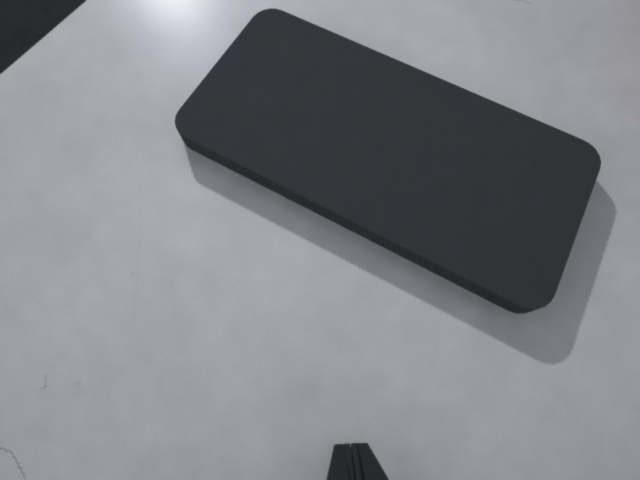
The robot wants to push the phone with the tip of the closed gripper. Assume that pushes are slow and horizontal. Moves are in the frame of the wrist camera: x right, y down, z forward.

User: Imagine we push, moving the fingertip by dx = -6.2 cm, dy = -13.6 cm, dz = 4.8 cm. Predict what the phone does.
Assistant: It slides, and turns clockwise by about 15° (seen from above).

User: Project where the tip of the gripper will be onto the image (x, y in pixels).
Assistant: [194, 65]

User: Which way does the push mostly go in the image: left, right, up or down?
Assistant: up

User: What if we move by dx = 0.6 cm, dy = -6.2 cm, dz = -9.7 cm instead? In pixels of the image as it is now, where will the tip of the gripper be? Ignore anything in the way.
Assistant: [552, 255]

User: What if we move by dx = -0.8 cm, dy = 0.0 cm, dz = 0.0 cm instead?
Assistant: [325, 449]
